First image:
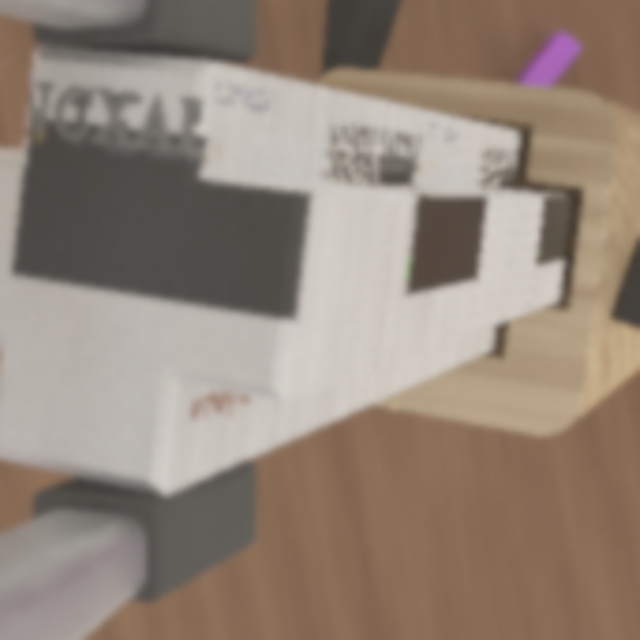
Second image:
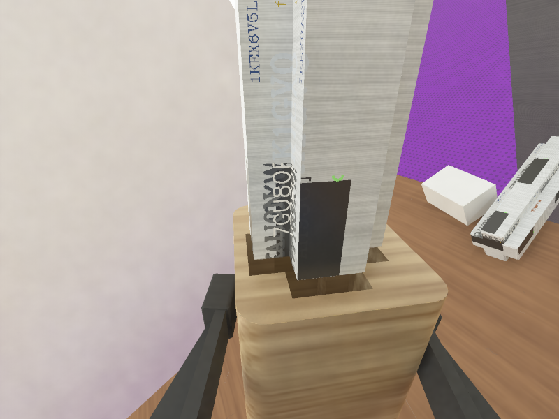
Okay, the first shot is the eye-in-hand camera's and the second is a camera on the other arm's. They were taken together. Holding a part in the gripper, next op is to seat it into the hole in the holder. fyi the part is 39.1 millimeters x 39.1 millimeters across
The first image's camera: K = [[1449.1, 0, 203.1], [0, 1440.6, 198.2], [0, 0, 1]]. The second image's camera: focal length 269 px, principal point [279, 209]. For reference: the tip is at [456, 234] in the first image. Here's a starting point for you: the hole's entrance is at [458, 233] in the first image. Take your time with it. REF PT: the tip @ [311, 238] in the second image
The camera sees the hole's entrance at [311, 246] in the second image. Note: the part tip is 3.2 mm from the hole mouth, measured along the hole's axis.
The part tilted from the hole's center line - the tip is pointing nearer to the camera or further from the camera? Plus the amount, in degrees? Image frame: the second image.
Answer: further, 0.3 degrees
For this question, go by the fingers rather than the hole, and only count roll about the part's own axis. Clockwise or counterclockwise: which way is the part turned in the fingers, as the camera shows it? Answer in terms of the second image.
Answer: clockwise
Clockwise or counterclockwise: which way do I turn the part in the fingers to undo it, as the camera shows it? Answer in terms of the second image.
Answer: counterclockwise
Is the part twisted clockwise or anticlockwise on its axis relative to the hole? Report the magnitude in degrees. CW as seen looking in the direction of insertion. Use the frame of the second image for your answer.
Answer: 0.0 degrees
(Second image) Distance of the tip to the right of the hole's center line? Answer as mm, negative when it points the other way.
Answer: -0.3
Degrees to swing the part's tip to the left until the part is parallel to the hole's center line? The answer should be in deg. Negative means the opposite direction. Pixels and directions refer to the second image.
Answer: 0.5
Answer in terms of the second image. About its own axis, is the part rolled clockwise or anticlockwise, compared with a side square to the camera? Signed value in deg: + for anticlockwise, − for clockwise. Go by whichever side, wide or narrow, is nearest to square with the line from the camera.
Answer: 17.3
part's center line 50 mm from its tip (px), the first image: [377, 241]
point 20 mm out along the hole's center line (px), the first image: [429, 236]
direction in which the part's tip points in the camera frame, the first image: [0.39, 0.00, 0.92]
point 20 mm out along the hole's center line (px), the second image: [316, 191]
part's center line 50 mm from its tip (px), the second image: [322, 65]
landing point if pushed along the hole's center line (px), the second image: [310, 246]
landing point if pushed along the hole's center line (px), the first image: [460, 233]
